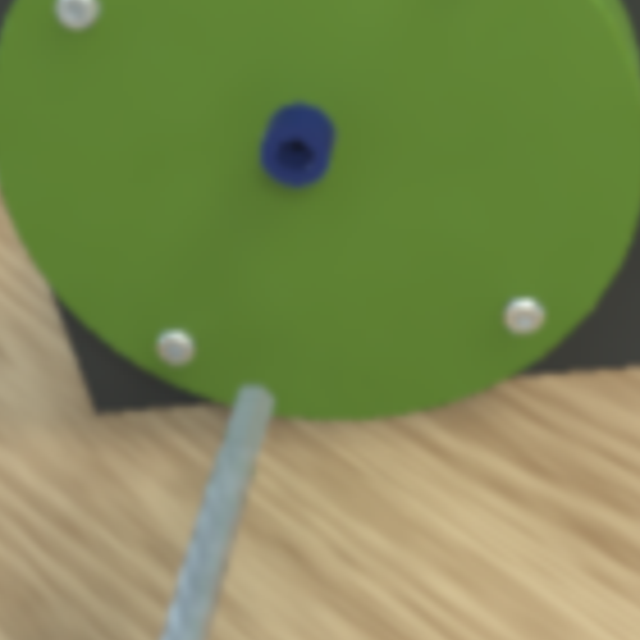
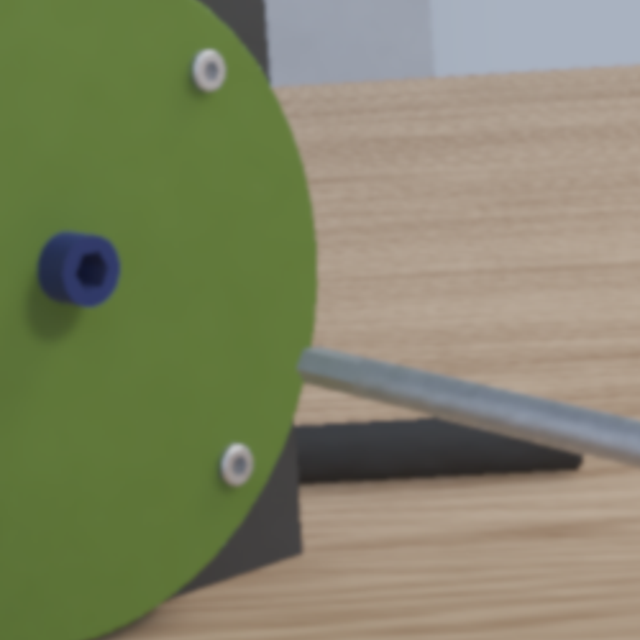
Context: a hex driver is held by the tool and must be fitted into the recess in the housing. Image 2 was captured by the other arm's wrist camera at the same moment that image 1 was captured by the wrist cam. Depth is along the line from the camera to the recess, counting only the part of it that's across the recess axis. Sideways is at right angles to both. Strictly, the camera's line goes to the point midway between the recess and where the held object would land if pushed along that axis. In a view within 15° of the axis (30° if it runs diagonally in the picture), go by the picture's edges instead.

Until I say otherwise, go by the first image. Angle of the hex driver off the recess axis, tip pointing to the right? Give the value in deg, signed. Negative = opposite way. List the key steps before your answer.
Tip at (255, 398)
30 mm back along its center line: (195, 599)
If it were straight, that would be at (211, 594)
The difference has a component of 14.6 px to the left
At about 9.97 px/mm, that's 14.6 / 9.97 = 1.5 mm
Its tail end leans asin(1.5 / 30) = 3° that way, so its tip points to the right
Answer: 3
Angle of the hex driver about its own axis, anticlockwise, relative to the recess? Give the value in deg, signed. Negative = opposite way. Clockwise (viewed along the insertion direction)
0
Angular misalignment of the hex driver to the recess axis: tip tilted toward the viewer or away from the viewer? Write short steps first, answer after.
Tip at (255, 398)
30 mm back along its center line: (195, 599)
If it were straight, that would be at (211, 594)
The difference has a component of 9.0 px away from the viewer
At about 6.71 px/mm, that's 9.0 / 6.71 = 1.3 mm
Its tail end leans asin(1.3 / 30) = 2° that way, so its tip points toward the viewer
Answer: toward
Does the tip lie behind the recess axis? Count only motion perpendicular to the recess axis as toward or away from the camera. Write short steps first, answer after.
The first image: tip at (255, 398), recess at (294, 156)
The second image: tip at (310, 364), recess at (92, 271)
Let g be the gap along the axis, d the offset away from the first image's camera, and s the offset to the right in the first image
s ≈ 3.1 mm
In the first image it looks 27.2 mm out along the axis: 0.54 g + 0.84 d - 0.01 s = 27.2
In the second image it looks 26.7 mm out along the axis: 0.62 g - 0.11 d + 0.77 s = 26.7
Solving: g = 40.4 mm, d = 6.5 mm
Answer: yes
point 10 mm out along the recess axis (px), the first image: (282, 197)
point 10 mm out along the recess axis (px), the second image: (141, 278)
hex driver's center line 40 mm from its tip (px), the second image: (562, 425)
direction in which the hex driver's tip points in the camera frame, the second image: [-0.60, -0.04, 0.80]
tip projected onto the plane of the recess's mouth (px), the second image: (96, 326)
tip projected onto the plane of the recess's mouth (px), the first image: (305, 202)
